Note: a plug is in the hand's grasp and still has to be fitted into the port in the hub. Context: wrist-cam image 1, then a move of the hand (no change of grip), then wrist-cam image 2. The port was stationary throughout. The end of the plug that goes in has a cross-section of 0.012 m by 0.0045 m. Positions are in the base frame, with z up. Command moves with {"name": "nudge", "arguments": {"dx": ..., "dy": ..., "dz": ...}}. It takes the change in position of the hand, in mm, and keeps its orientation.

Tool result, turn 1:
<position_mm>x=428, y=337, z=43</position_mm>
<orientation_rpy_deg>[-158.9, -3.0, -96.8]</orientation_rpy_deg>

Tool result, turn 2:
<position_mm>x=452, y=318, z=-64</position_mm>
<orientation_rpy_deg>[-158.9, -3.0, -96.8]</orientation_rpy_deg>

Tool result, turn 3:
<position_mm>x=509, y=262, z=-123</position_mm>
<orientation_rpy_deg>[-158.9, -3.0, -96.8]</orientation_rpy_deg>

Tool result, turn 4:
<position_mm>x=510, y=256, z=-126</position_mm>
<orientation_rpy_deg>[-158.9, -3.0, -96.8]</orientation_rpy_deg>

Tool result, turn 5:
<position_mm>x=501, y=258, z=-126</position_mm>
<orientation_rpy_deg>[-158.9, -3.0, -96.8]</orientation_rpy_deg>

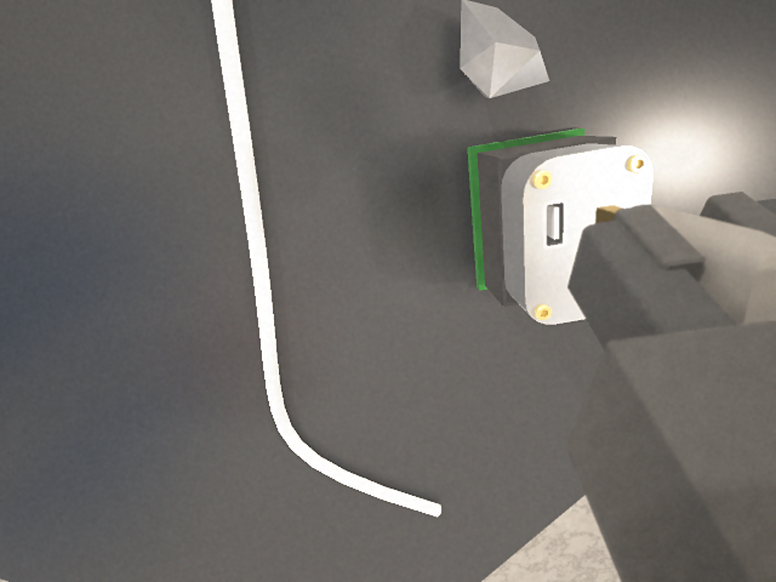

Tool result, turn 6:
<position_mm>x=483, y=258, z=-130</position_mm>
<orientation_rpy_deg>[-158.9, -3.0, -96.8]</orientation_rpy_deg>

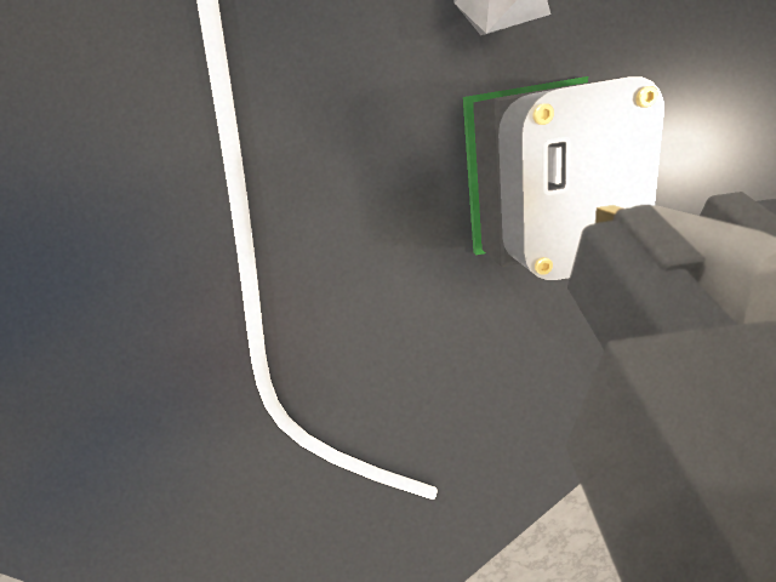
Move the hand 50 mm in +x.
{"name": "nudge", "arguments": {"dx": 50, "dy": 0, "dz": 0}}
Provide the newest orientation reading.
[-158.9, -3.0, -96.8]
